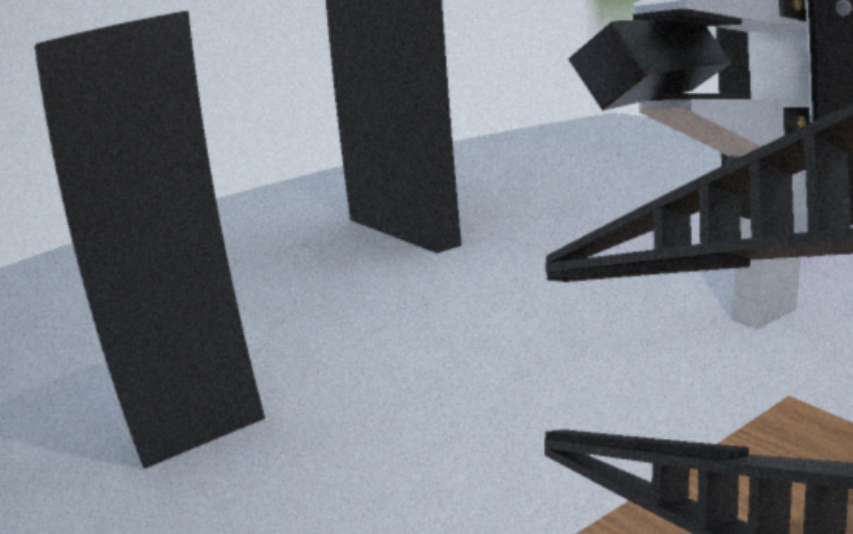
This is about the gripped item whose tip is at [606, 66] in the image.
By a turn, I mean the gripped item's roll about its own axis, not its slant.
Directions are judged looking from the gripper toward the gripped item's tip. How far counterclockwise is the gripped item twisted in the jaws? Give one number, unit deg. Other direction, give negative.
-31
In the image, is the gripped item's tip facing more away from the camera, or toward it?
Toward
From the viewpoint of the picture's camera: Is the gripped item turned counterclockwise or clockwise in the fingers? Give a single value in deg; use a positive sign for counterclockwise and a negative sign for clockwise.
31
